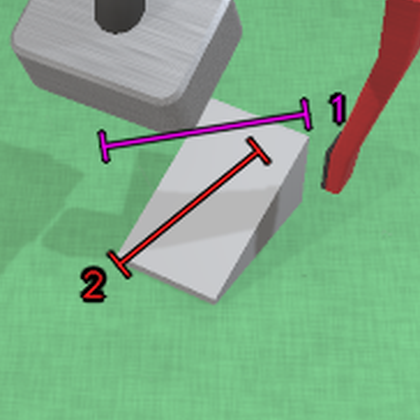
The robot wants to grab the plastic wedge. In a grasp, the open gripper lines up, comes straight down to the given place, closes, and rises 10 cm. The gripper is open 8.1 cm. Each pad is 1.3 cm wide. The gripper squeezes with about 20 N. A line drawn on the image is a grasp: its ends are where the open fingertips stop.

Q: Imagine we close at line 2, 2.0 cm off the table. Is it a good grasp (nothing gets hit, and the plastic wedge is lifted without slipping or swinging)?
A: No
